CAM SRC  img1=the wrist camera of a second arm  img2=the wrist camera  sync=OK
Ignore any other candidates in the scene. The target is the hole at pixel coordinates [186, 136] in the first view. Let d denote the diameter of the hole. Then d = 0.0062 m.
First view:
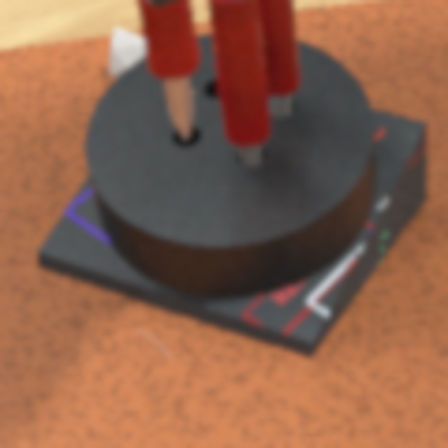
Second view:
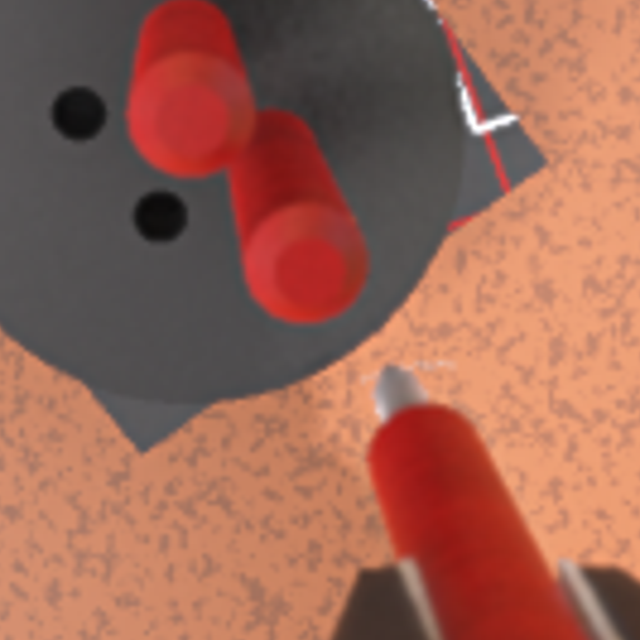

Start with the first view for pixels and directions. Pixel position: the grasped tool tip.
(186, 138)

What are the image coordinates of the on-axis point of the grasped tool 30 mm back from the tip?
(167, 21)

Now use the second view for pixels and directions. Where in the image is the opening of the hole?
(160, 216)

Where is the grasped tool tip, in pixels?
(387, 365)

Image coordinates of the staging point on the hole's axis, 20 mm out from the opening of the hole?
(158, 270)

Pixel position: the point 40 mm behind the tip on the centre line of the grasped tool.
(479, 586)

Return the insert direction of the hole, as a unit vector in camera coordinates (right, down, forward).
[0.00, -0.19, 0.98]

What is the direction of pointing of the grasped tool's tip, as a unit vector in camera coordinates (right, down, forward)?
[0.00, -0.19, 0.98]

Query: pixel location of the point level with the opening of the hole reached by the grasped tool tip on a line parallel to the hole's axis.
(353, 285)

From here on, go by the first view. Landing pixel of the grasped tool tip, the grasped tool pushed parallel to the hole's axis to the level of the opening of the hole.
(199, 221)

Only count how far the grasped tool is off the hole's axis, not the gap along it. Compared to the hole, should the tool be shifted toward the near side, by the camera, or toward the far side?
Toward the far side, 23.1 mm.
